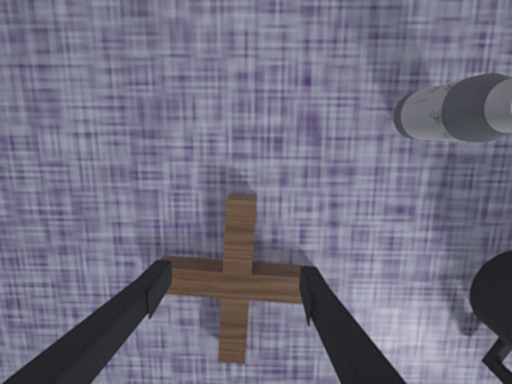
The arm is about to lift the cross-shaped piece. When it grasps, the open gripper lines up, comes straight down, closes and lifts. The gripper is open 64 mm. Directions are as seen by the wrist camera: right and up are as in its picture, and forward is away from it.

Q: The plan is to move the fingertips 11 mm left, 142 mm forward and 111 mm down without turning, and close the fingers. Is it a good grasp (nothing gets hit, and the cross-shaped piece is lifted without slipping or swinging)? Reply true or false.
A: true

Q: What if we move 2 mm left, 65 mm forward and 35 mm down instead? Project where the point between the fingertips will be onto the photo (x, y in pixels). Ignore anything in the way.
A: [239, 299]

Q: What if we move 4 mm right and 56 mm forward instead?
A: [247, 252]

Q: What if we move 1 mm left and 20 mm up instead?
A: [233, 233]

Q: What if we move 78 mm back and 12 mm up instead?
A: [214, 311]

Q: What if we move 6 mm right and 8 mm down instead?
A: [247, 290]

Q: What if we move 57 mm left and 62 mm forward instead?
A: [160, 250]

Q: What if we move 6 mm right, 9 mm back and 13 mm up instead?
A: [247, 251]

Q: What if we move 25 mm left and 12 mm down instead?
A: [185, 297]
